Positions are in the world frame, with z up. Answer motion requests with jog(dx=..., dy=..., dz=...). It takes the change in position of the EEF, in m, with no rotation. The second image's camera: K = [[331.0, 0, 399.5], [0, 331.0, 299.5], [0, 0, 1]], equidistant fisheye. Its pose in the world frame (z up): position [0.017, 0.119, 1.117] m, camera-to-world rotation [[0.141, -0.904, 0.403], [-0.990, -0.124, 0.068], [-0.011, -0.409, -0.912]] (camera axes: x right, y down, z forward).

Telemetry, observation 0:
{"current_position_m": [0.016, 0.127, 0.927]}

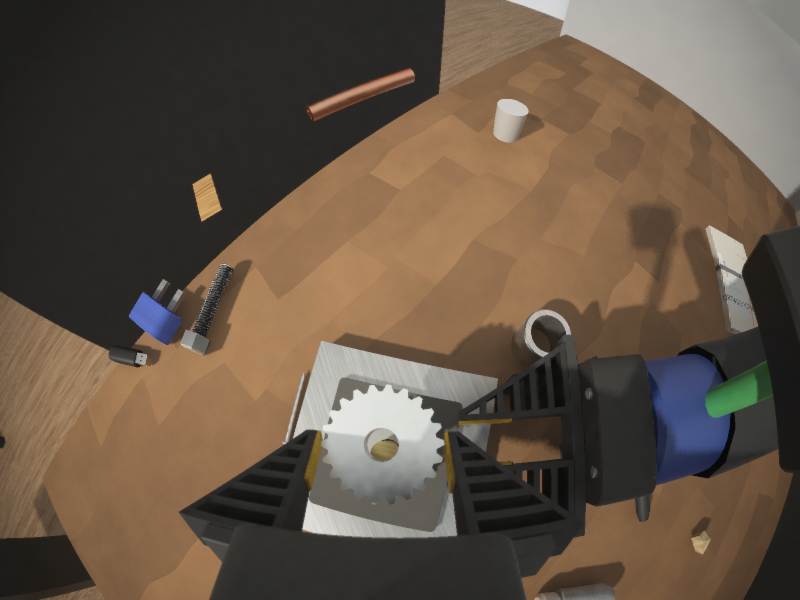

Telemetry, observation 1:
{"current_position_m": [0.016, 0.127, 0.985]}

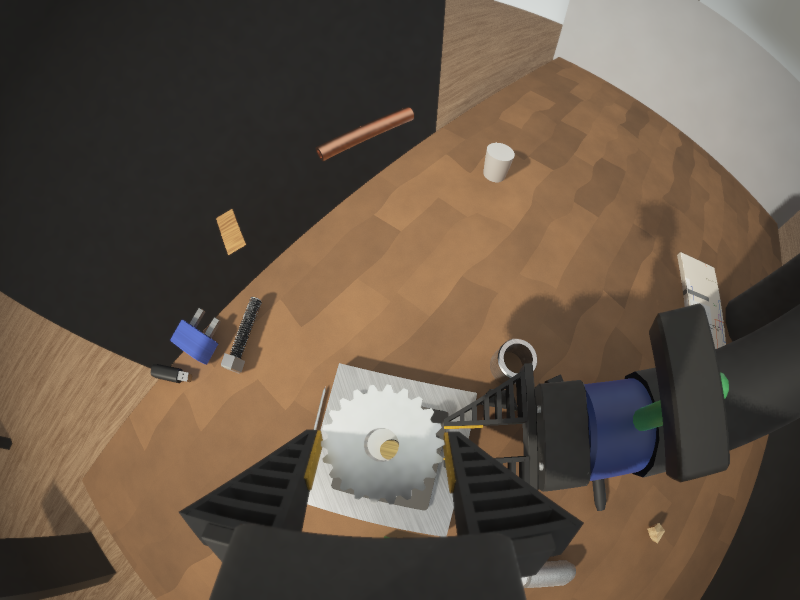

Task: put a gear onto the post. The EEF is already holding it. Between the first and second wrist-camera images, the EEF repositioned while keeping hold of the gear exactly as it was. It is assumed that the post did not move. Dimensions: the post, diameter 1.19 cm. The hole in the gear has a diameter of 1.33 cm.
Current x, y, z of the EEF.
[0.016, 0.127, 0.985]
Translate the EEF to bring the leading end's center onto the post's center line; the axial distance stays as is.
jog(dx=-0.004, dy=-0.001, dz=0.000)
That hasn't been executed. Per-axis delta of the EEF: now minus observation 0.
[0.000, 0.000, 0.058]
